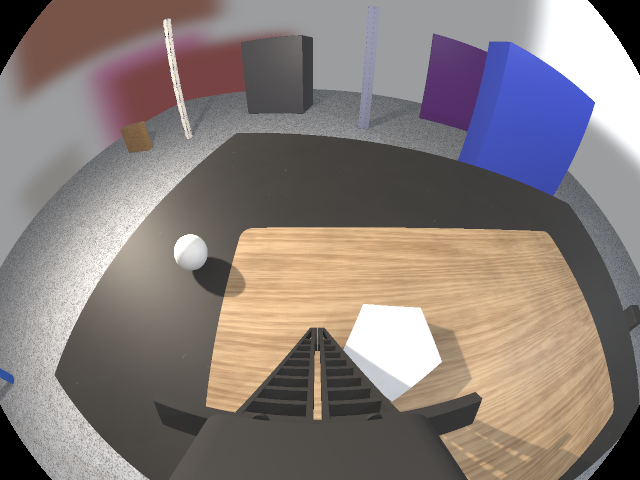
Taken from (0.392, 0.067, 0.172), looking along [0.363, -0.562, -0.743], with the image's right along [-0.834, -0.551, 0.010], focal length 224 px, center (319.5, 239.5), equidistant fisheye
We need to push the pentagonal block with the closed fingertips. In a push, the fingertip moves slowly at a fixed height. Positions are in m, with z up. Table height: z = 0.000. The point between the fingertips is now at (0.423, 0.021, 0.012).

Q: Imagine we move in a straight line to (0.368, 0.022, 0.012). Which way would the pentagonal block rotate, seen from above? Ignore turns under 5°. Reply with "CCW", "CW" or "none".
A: CCW

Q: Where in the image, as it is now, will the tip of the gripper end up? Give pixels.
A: (382, 367)
